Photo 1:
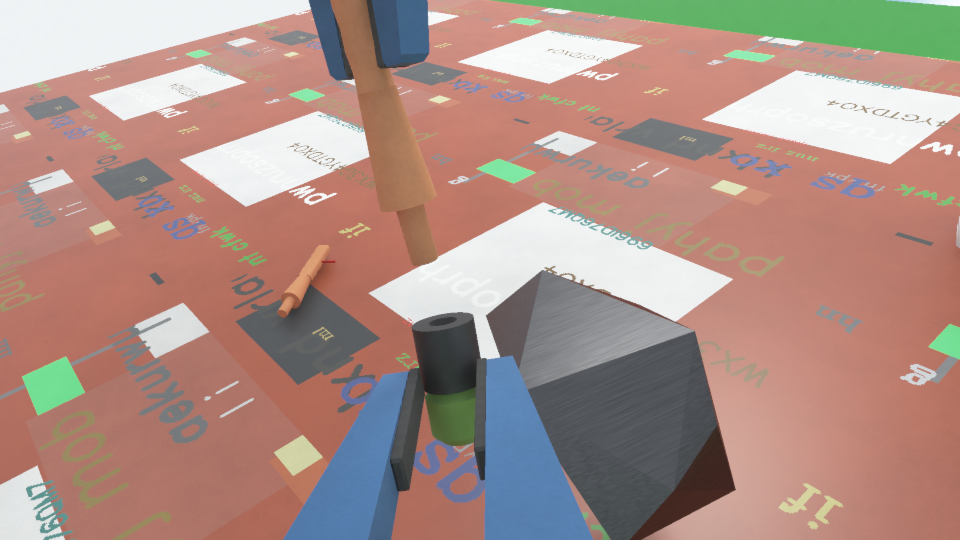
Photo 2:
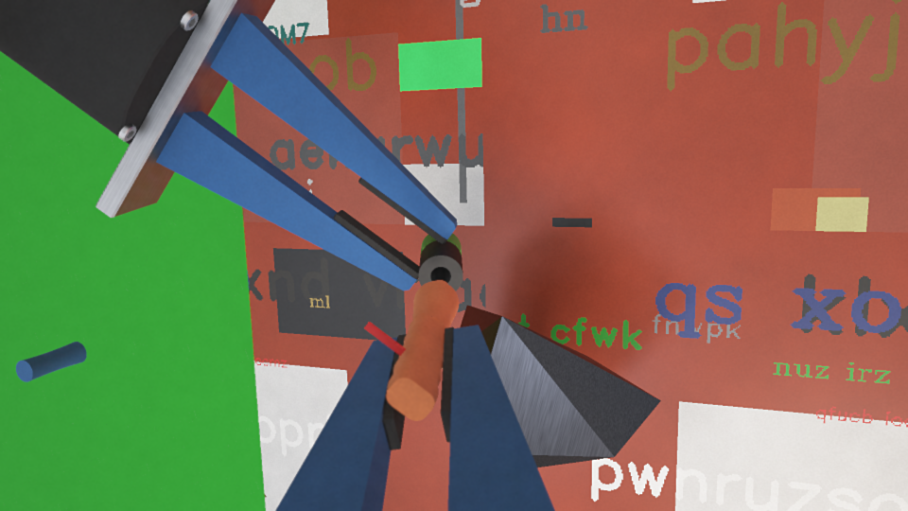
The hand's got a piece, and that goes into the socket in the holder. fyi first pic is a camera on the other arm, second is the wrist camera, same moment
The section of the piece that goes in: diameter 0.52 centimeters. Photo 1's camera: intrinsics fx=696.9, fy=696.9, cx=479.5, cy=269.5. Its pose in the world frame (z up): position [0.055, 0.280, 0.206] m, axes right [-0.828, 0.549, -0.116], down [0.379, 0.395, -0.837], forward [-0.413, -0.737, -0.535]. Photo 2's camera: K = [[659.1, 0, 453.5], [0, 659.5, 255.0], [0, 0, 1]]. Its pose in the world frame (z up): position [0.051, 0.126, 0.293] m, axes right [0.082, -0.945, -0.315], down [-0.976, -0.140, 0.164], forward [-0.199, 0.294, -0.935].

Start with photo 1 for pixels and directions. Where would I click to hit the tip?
[425, 261]

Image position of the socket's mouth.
[442, 321]

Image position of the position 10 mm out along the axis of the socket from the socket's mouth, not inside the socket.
[433, 271]

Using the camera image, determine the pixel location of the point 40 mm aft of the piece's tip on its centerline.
[363, 44]

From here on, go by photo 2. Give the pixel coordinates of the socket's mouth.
[440, 276]

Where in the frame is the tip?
[439, 289]

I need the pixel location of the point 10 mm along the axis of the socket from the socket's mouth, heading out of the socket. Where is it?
[440, 291]

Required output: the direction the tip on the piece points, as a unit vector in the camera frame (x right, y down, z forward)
[0.05, -0.22, 0.97]

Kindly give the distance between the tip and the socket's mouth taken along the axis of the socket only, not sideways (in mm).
12 mm

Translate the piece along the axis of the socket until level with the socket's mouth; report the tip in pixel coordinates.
[440, 271]

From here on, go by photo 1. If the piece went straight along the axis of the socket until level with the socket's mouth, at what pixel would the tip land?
[436, 323]

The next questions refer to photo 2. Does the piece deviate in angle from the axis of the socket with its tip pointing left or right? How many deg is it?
right, 4 deg

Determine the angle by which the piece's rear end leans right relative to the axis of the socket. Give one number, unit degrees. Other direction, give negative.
-4

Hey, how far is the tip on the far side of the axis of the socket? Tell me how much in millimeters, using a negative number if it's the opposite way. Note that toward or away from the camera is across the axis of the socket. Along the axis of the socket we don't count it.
-1

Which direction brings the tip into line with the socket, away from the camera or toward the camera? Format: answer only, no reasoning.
away

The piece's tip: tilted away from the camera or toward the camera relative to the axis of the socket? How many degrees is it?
away, 8 deg

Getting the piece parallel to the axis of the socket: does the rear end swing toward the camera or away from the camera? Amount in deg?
away, 8 deg
